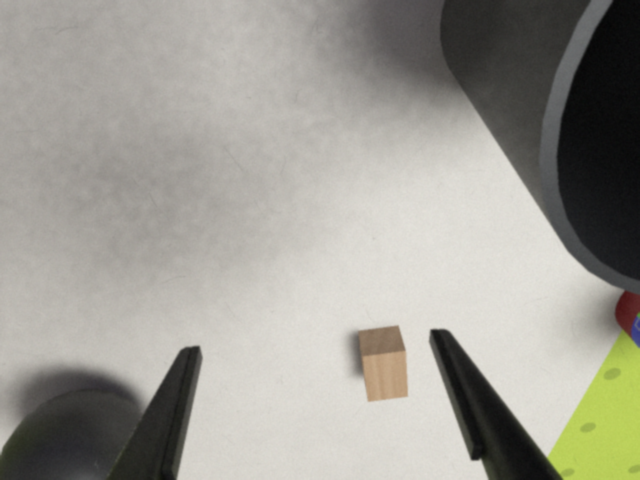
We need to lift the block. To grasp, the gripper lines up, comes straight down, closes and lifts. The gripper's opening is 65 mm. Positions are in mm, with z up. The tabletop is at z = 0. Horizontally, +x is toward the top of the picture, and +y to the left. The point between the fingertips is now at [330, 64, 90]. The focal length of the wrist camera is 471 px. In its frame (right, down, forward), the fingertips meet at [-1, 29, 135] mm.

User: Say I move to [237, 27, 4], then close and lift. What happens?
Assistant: It's held firmly, and lifts cleanly.

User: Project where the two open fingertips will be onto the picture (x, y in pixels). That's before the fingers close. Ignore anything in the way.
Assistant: [317, 359] and [435, 350]

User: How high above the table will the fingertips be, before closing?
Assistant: 4 mm

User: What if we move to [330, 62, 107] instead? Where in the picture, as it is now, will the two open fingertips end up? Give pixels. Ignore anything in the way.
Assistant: [197, 401] and [452, 382]

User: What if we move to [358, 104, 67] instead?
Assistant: [61, 229] and [286, 215]

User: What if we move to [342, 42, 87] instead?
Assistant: [279, 309] and [510, 293]
